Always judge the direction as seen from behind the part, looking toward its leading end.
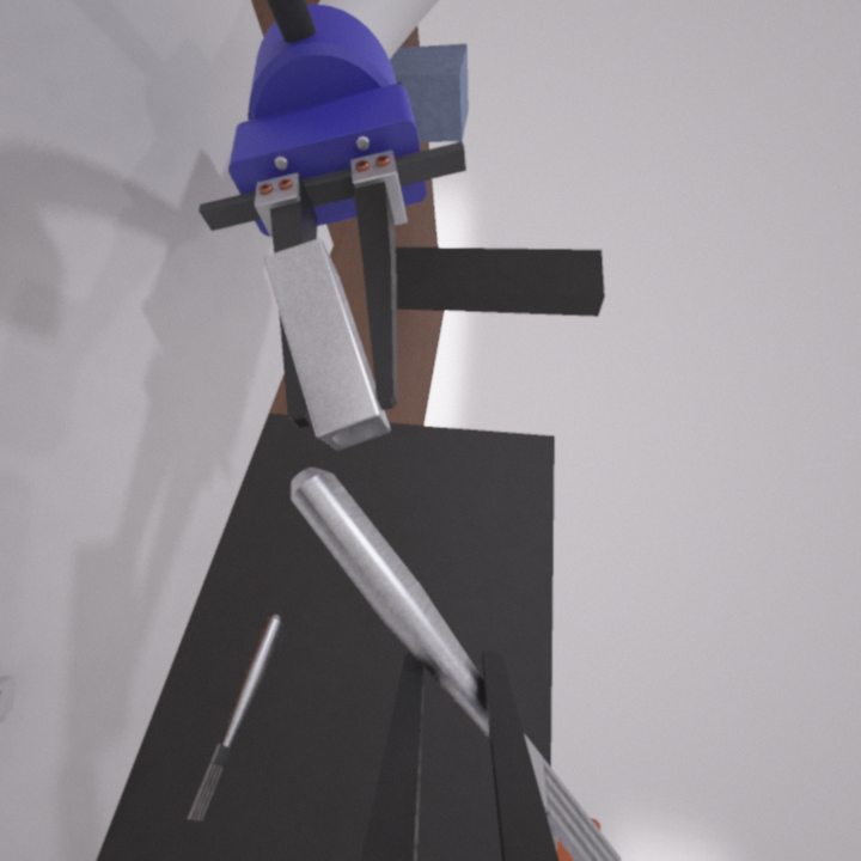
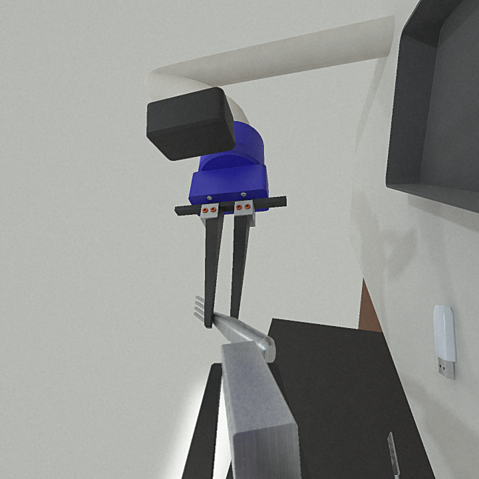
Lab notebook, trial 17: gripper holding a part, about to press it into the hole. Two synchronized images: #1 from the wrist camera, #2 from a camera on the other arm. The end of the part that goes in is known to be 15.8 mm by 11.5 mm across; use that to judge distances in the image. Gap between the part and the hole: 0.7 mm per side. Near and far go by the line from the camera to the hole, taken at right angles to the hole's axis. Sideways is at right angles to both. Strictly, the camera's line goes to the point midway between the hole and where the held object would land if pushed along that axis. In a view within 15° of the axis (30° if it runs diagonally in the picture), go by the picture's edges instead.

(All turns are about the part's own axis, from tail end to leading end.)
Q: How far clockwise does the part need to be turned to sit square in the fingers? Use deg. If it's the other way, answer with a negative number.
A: 10.7

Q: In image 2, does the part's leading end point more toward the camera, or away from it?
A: toward
